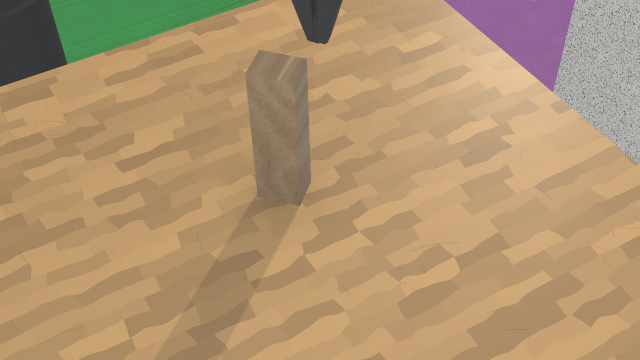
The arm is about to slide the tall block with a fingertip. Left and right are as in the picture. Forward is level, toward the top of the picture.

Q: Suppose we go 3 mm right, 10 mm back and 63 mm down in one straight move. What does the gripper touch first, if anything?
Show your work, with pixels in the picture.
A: Path of the gripper's tip: [318, 39] to [324, 119]
Height above the table: 92 mm to 30 mm
Nothing is in the way.
Answer: Nothing
